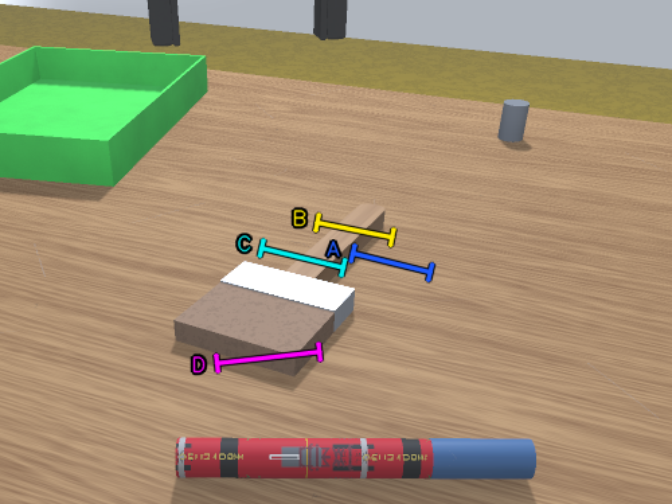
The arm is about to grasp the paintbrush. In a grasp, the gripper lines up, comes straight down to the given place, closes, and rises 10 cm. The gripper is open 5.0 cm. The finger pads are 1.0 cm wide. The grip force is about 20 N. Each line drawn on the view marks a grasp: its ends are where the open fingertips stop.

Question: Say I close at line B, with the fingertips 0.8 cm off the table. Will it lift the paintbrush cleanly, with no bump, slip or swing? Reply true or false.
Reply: true
